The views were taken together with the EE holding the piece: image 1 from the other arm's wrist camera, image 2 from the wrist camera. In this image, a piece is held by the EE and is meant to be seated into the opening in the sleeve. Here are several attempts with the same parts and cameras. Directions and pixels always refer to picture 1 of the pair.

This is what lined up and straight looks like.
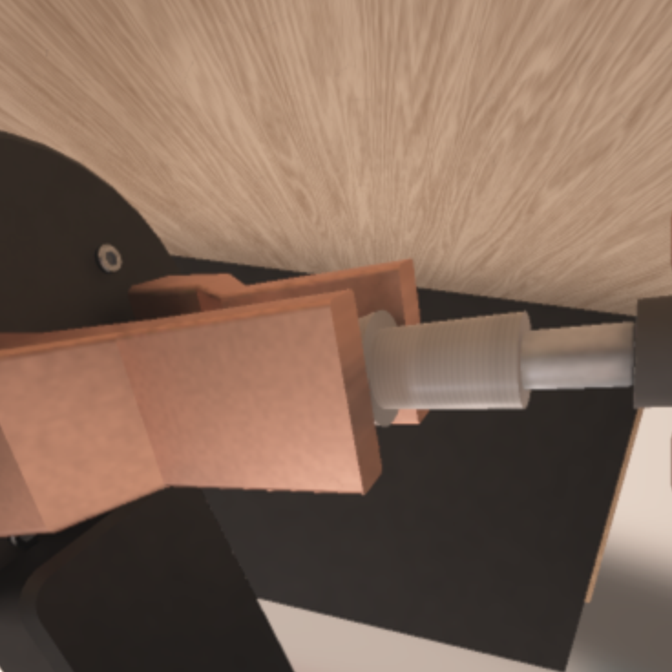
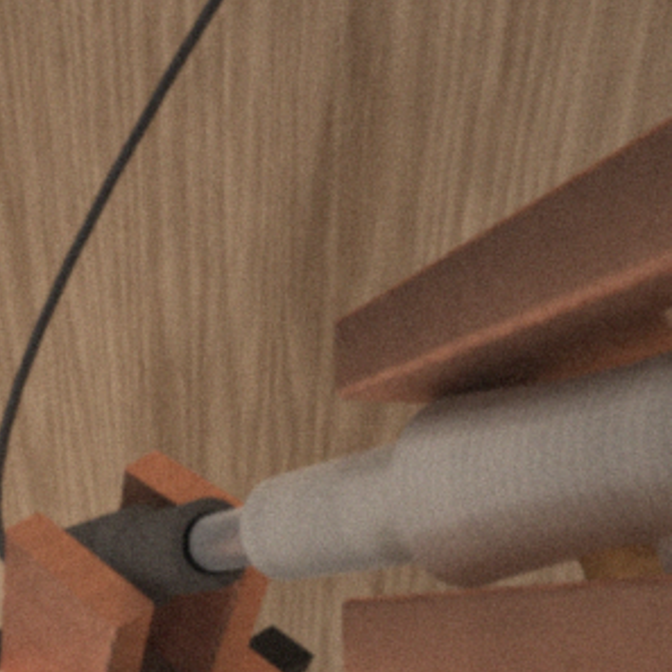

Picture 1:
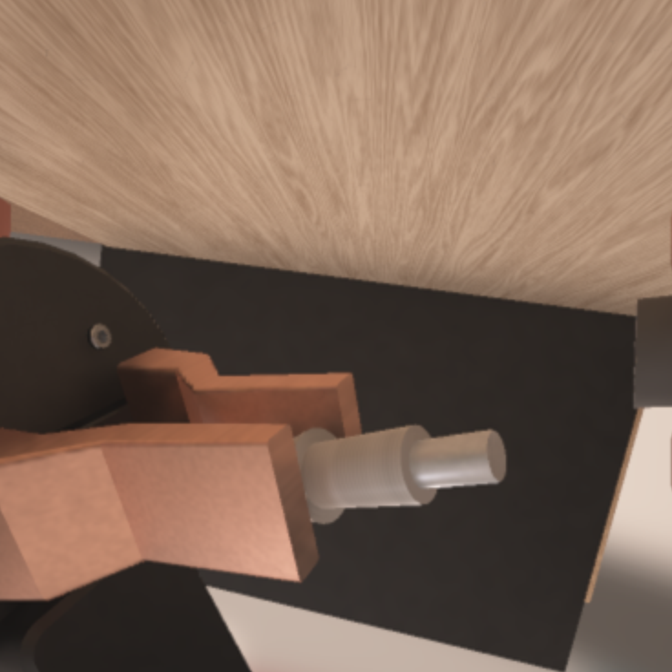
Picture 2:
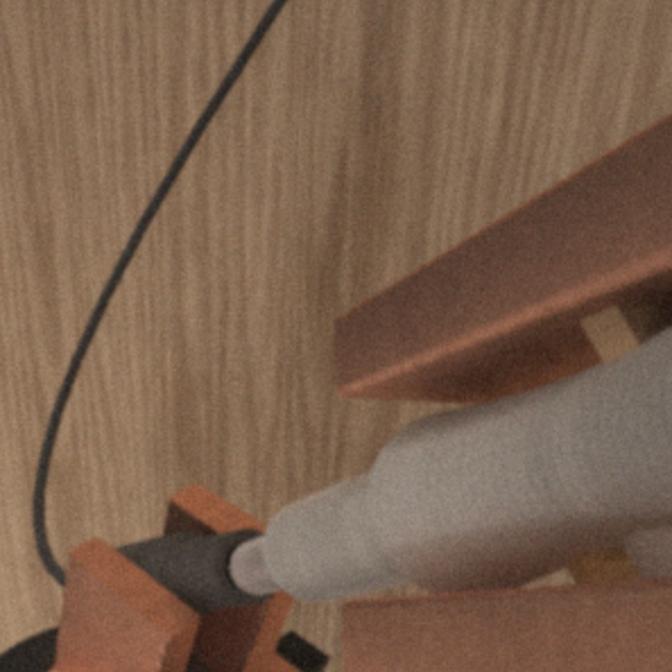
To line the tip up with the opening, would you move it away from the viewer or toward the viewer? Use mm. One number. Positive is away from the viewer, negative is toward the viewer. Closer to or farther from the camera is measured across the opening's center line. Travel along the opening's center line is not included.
-2.4

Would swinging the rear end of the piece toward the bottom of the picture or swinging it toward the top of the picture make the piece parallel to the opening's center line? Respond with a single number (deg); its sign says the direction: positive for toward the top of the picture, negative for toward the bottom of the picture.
9
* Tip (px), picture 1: x=496, y=455
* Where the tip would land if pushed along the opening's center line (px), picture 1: x=631, y=460

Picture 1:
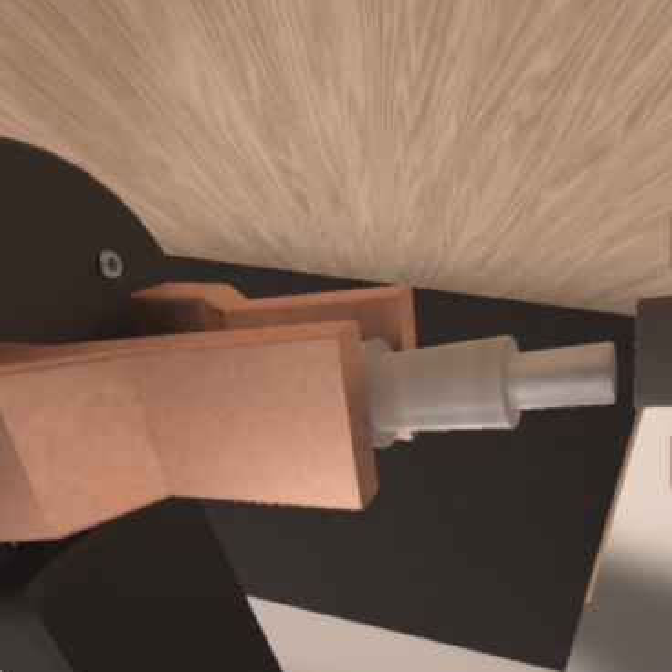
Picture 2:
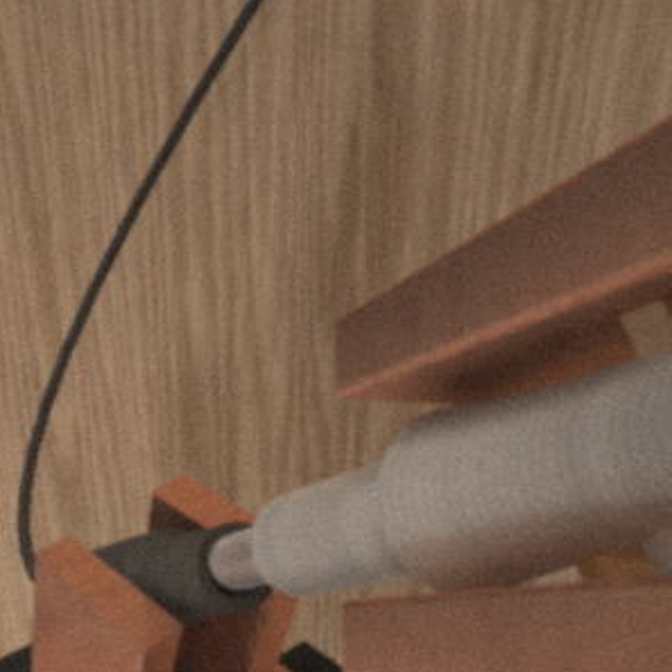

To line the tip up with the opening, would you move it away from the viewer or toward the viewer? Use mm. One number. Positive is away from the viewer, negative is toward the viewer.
-0.8

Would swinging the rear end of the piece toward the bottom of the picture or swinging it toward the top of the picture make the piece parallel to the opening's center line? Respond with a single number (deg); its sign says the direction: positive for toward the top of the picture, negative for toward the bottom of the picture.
3
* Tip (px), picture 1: x=614, y=372
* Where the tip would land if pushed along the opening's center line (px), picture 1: x=634, y=372

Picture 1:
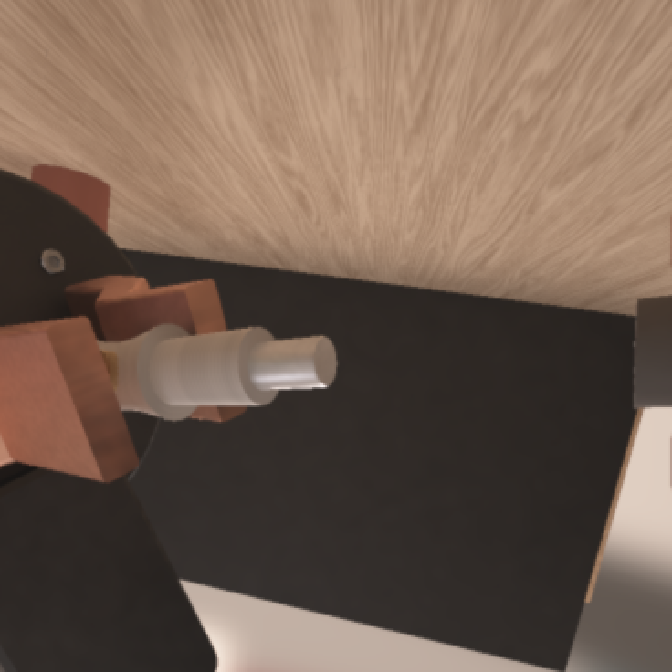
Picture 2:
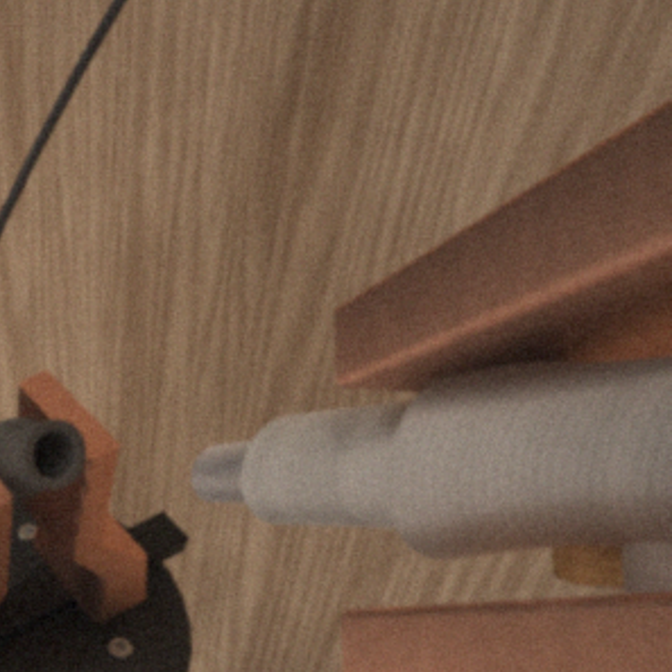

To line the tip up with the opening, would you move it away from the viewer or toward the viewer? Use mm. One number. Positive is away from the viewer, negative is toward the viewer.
3.9

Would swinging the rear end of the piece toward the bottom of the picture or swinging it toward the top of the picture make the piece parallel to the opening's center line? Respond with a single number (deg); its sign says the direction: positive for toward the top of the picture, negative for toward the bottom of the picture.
0
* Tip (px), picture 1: x=325, y=361
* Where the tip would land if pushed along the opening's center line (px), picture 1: x=636, y=339

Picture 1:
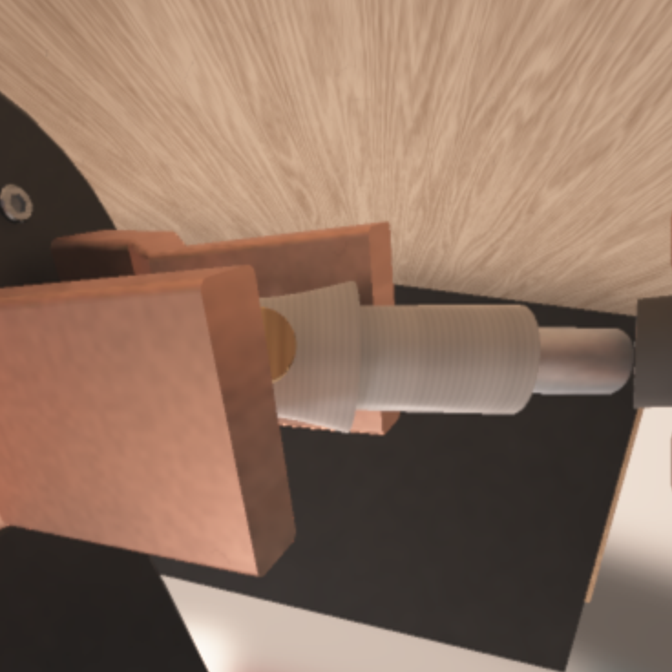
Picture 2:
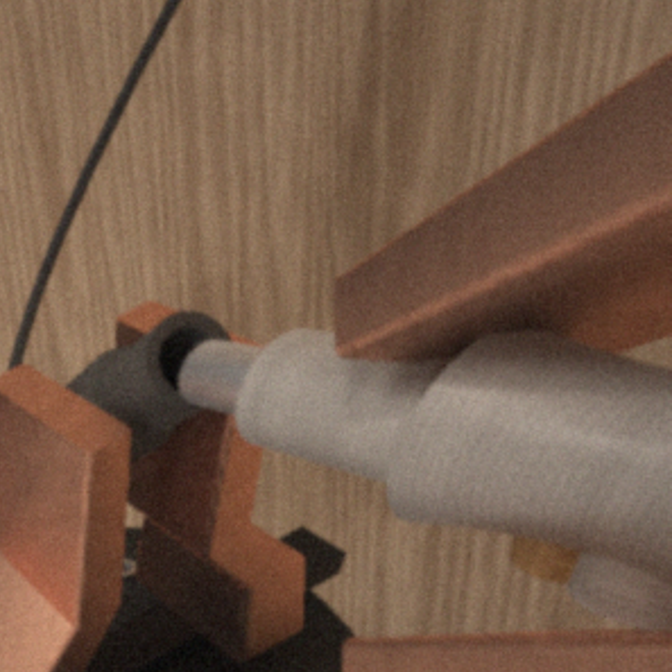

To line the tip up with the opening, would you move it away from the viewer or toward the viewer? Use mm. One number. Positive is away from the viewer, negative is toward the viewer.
1.7

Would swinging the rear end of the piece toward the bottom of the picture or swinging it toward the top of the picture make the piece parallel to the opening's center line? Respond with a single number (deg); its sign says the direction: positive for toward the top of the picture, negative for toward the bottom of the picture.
-4
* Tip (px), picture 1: x=613, y=361
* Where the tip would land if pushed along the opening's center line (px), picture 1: x=635, y=360
